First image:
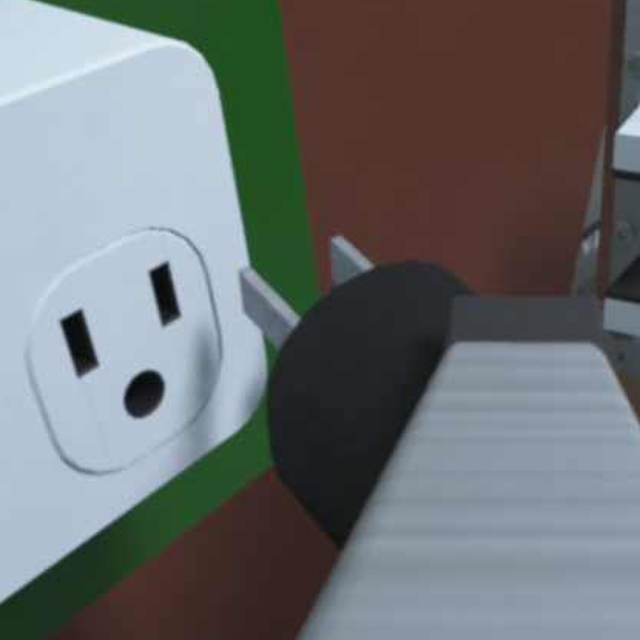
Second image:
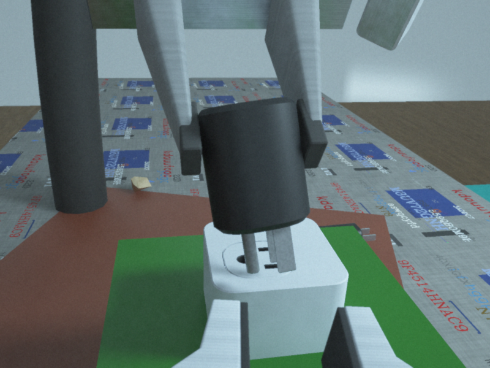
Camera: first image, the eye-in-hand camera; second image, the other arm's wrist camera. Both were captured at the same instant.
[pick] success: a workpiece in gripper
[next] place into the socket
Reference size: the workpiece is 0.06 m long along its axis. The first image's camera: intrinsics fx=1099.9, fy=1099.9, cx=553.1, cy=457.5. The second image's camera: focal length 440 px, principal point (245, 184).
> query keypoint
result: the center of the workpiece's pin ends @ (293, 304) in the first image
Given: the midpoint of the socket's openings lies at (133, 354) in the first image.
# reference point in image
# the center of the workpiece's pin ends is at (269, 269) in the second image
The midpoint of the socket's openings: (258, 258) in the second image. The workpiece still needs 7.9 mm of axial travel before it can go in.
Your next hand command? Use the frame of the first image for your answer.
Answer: Tilt the workpiece's tail end 18° toward the top of the picture and 8° away from the viewer, pivoting on its tip. Move the workpiece 13.4 mm toward the bottom of the picture and 13.8 mm toward the viewer. Then slide it straight in.
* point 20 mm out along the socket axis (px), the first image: (257, 410)
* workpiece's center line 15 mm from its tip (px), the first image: (356, 368)
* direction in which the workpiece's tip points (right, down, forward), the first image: [-0.63, -0.59, 0.50]
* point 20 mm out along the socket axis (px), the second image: (260, 214)
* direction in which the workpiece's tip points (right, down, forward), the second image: [0.15, 0.98, 0.12]
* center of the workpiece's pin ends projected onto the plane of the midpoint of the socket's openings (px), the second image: (268, 286)
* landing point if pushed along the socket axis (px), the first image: (247, 286)
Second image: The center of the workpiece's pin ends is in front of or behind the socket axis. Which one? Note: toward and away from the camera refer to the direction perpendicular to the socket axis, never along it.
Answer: in front
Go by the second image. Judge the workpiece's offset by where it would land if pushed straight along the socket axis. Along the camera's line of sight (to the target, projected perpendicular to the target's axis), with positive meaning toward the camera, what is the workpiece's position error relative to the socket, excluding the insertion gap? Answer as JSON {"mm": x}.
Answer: {"mm": 18.7}
